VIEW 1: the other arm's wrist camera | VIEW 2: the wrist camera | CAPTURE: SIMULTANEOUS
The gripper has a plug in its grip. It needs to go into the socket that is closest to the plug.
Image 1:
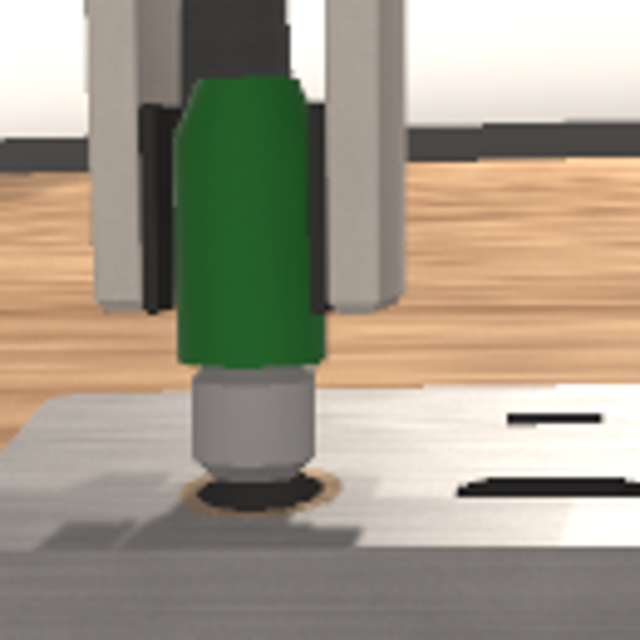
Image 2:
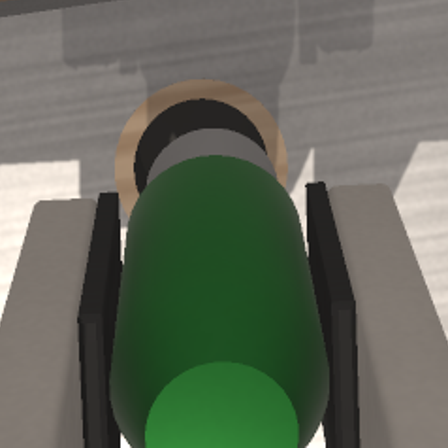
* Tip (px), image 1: (254, 475)
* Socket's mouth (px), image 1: (261, 490)
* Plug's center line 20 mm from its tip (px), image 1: (251, 309)
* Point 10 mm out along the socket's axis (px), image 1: (255, 411)
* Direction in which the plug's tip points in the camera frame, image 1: [0.01, 0.98, 0.21]
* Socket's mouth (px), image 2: (201, 167)
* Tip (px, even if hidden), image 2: (212, 185)
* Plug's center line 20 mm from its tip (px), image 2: (215, 269)
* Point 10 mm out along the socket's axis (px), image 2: (202, 189)
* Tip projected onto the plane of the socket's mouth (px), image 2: (211, 182)
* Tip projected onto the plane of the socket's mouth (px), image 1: (255, 485)

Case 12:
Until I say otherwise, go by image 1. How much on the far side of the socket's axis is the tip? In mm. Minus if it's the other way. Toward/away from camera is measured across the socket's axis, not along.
2.0

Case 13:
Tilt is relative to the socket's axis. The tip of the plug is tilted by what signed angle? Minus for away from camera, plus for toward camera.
+9°

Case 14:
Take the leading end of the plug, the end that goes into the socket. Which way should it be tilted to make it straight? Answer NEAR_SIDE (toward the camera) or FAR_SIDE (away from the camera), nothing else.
FAR_SIDE

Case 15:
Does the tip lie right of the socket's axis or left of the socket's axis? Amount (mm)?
0.6 mm left

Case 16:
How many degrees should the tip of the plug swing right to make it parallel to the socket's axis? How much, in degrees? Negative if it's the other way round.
3

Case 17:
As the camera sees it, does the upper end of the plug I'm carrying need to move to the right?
No
